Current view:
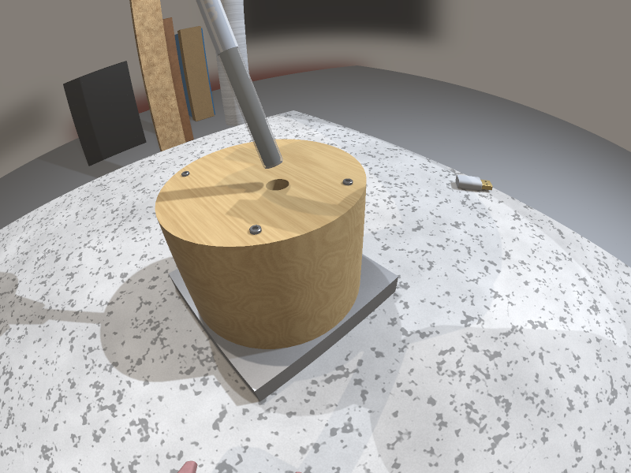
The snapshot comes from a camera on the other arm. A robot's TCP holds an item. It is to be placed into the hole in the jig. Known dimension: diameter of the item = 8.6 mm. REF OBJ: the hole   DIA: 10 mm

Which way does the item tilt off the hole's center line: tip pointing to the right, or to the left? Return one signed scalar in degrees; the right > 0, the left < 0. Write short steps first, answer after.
Tip at (273, 164)
50 mm back along its center line: (228, 51)
If it were straight, that would be at (260, 41)
The difference has a component of 34.3 px to the left
At about 2.72 px/mm, that's 34.3 / 2.72 = 12.6 mm
Its upper end leans asin(12.6 / 50) = 15° that way, so its tip points to the right
Final answer: +15

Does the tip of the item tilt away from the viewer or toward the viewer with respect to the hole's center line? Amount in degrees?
11° toward

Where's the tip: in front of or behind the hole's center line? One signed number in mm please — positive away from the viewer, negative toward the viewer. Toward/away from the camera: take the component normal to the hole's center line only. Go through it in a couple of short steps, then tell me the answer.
Tip at (273, 164), hole at (277, 184)
Gap along the axis ≈ 9.0 mm
Pushed straight in, it lands at (276, 183)
Its miss has a component of 1.0 px away from the viewer
Scale that way ≈ 1.1 px/mm
Offset = 1.0 / 1.1 = 0.9 mm
Final answer: +0.9

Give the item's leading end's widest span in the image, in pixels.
19

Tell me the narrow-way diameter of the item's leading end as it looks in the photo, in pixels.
4

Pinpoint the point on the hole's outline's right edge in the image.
(289, 183)

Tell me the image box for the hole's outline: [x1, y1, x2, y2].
[265, 179, 289, 190]

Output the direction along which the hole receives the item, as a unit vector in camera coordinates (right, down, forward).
[0.05, 0.78, 0.62]
